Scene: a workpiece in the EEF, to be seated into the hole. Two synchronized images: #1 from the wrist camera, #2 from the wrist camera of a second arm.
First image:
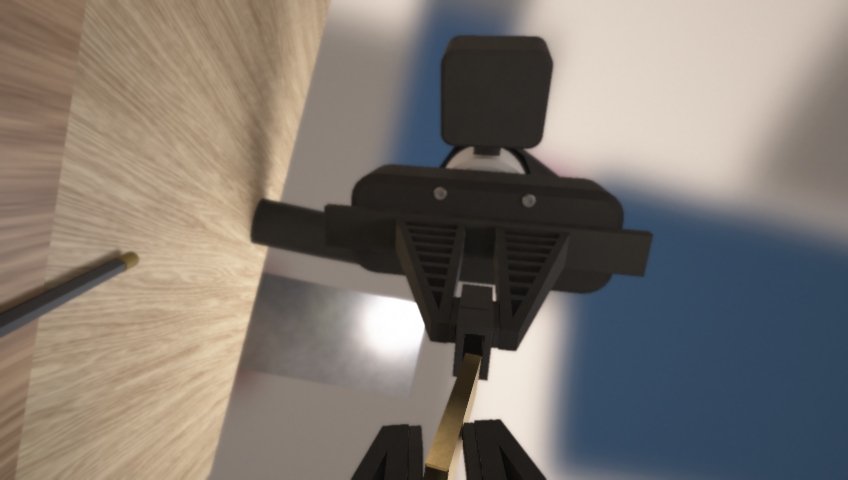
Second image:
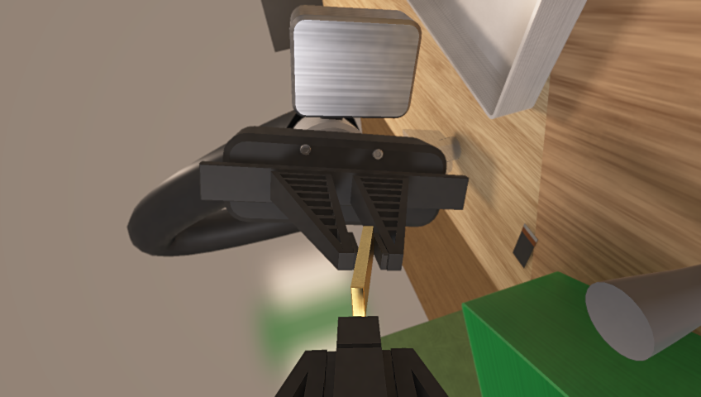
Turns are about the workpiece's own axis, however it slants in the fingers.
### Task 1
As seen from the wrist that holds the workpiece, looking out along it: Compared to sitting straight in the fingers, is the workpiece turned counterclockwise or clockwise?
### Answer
clockwise
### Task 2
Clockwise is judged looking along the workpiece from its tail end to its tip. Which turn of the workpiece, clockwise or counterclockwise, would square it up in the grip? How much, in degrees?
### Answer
counterclockwise, 9 degrees
